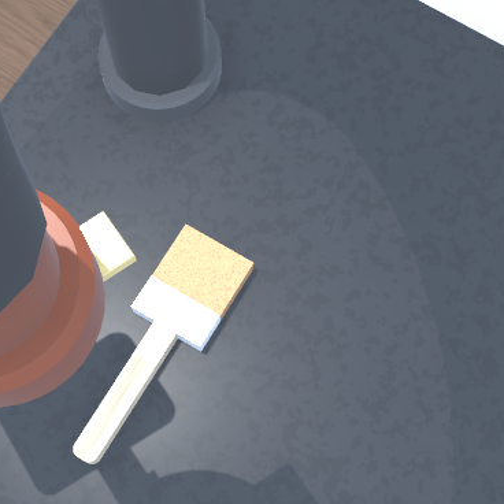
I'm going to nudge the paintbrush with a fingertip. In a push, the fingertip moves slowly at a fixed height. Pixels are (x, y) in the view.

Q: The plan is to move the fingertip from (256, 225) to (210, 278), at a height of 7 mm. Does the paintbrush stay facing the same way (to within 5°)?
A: Yes
